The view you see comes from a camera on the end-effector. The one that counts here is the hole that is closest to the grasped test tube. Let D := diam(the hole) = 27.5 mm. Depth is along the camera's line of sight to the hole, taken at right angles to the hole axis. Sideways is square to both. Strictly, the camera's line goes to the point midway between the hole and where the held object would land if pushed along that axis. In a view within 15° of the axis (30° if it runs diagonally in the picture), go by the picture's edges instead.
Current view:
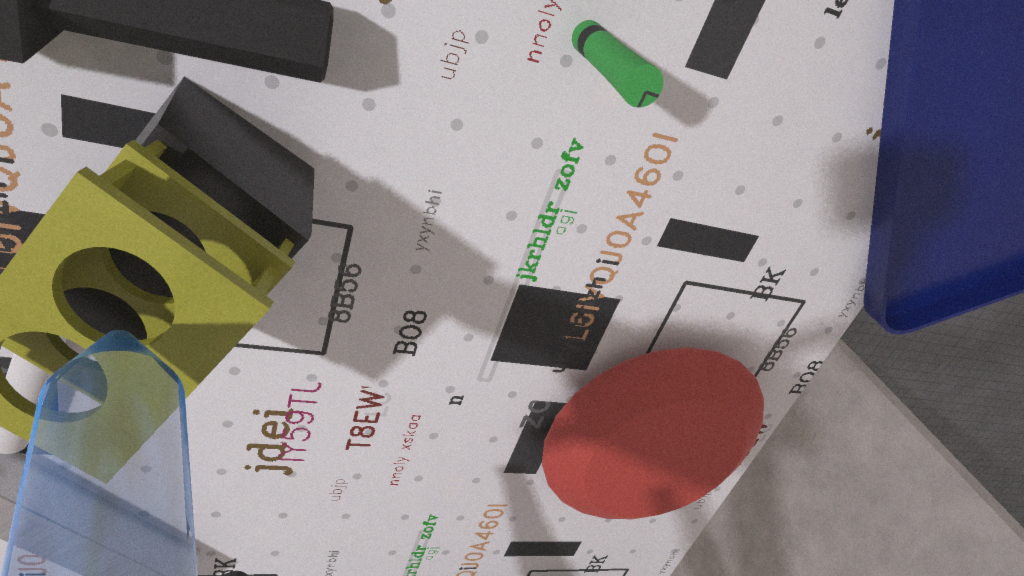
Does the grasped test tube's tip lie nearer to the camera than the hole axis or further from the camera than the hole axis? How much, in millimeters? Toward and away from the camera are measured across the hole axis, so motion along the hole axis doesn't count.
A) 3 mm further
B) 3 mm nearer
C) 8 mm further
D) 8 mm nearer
A
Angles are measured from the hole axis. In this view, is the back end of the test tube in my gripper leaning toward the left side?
No
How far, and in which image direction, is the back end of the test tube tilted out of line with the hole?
18° to the right
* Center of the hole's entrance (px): [114, 299]
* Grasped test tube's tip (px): [118, 341]
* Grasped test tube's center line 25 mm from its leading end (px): [114, 408]
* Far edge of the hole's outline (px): [82, 334]
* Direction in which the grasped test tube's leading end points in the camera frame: [-0.42, -0.48, 0.77]
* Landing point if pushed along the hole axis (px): [132, 325]
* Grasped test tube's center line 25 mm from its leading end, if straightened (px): [61, 406]
